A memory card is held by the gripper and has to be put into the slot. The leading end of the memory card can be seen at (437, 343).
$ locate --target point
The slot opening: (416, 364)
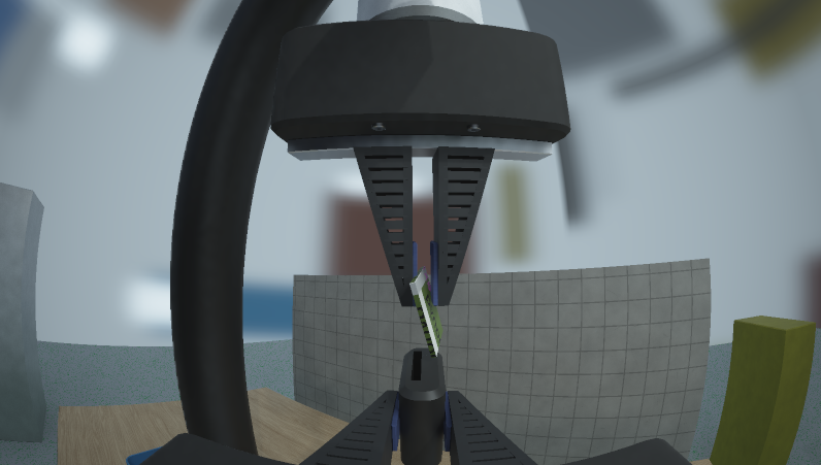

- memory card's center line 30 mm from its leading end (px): (419, 278)
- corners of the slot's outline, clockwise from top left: (413, 351), (421, 351), (420, 380), (410, 380)
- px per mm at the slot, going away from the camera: 1.1
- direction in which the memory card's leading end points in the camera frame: [0.27, 0.96, 0.10]
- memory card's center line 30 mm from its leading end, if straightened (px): (438, 275)
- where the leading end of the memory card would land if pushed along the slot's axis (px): (437, 352)
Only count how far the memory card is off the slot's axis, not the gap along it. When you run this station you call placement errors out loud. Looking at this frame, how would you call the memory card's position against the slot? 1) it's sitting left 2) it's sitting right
2
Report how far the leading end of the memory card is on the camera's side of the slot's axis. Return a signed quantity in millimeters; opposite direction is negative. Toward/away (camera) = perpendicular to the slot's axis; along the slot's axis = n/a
-12
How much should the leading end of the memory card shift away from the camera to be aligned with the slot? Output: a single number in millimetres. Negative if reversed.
-12
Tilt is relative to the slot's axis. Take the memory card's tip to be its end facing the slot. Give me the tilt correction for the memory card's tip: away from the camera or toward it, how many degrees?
Toward the camera, 3°
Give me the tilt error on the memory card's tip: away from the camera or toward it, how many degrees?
Away from the camera, 3°
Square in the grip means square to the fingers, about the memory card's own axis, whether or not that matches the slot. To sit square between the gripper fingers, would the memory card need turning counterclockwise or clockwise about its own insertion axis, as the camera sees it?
Counterclockwise
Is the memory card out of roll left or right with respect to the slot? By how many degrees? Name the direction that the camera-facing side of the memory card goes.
left, 10°
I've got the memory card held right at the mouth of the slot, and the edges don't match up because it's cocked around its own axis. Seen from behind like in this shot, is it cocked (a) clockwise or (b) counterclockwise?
a
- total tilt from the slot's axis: 15°
